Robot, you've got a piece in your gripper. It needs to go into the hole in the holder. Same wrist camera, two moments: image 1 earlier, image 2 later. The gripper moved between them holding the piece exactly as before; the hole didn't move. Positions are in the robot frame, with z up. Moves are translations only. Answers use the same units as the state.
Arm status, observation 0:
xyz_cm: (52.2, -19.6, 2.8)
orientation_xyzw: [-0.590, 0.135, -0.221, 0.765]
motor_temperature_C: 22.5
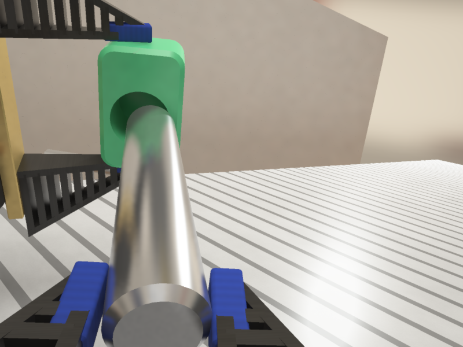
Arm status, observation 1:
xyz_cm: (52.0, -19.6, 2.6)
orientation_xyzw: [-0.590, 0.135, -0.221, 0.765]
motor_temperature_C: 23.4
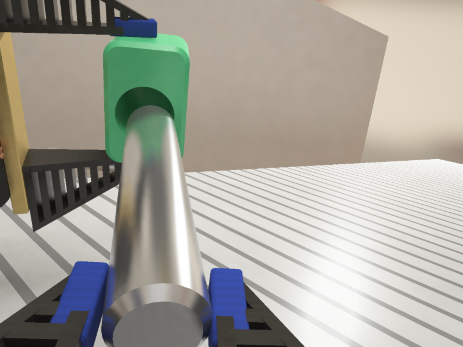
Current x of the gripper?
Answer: 52.0 cm
